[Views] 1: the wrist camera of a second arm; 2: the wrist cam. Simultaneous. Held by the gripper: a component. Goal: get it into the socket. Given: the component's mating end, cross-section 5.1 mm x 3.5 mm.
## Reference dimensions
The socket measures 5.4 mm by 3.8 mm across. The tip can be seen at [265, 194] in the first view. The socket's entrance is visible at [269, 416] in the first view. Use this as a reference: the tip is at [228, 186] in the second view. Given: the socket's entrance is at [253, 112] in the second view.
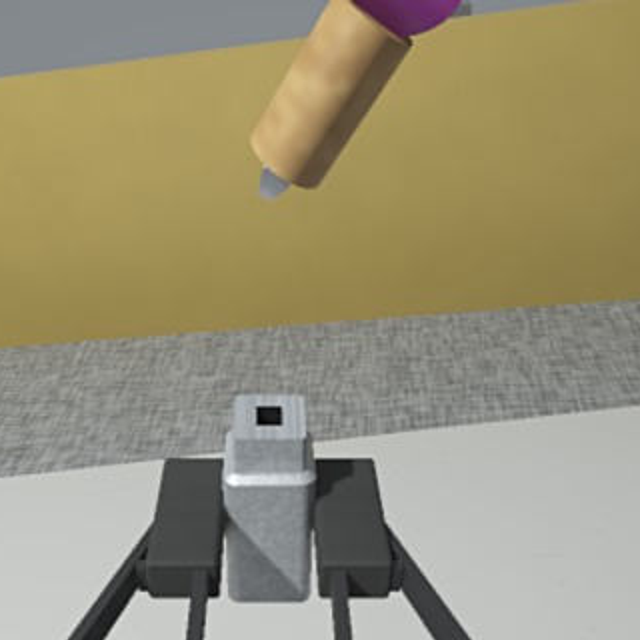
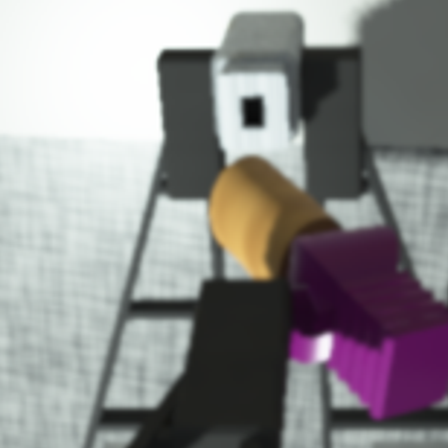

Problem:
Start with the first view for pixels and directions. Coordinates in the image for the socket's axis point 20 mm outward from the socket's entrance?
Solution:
[269, 280]
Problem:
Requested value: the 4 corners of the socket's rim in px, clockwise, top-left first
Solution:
[256, 406], [282, 406], [282, 426], [255, 426]
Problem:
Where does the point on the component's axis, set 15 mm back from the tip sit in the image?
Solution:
[337, 78]
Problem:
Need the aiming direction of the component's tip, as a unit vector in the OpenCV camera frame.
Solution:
[-0.53, 0.62, 0.58]
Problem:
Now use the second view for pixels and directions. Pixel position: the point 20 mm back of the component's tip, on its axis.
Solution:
[305, 260]
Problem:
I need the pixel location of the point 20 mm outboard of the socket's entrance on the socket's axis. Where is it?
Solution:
[240, 164]
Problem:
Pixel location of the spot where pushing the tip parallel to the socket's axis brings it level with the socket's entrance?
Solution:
[249, 105]
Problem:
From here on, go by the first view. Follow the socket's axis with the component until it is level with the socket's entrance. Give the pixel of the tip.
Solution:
[265, 411]
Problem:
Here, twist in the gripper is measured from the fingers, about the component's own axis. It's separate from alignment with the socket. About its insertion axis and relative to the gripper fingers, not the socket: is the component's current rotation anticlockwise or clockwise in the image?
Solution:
clockwise
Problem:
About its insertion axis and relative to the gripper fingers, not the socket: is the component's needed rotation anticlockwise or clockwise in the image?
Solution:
anticlockwise
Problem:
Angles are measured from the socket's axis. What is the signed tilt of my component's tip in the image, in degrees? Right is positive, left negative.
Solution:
-32°
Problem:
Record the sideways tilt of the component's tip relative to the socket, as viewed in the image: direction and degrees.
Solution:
Left, 32°
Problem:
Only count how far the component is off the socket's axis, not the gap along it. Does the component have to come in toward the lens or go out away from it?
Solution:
in
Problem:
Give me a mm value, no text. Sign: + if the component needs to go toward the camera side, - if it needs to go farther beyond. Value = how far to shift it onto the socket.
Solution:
1.2
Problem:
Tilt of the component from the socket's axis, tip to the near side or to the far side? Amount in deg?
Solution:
6 degrees to the far side
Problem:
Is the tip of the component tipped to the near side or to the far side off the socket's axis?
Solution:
Far side
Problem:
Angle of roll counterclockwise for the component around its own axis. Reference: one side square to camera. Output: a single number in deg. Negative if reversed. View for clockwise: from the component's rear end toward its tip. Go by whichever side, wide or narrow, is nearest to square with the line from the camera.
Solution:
3
